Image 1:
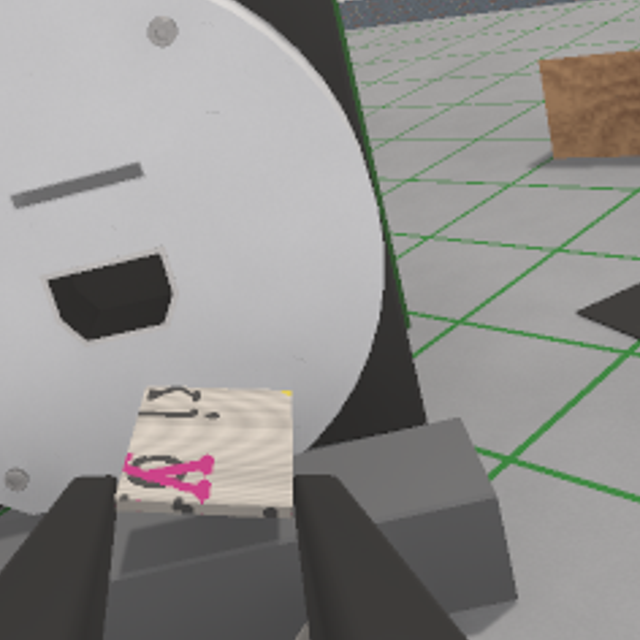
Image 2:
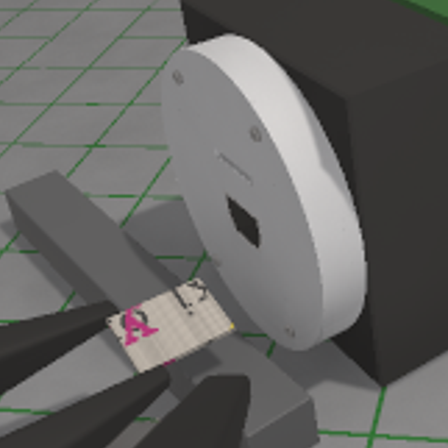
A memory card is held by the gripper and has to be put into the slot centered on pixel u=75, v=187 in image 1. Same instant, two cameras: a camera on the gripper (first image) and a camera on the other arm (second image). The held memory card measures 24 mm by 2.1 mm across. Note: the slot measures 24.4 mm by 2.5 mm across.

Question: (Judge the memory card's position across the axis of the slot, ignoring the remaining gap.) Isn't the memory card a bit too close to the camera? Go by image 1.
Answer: No

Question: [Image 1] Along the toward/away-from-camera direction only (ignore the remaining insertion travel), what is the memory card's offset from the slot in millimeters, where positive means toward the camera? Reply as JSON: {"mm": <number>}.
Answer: {"mm": -17.6}

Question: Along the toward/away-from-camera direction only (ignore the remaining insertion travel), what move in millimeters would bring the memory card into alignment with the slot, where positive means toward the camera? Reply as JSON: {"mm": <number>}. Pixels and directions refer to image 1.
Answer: {"mm": 17.6}

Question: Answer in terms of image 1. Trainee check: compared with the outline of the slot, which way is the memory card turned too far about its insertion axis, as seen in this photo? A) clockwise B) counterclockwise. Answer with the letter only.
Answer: A

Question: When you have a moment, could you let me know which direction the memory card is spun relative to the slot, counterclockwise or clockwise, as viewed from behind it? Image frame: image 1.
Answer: Clockwise

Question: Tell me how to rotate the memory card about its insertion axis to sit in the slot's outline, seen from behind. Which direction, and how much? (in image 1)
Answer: Counterclockwise, 15 degrees

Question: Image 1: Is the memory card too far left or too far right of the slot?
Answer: right

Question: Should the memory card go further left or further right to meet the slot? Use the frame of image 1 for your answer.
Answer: left

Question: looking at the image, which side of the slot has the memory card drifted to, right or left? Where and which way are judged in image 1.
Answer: right
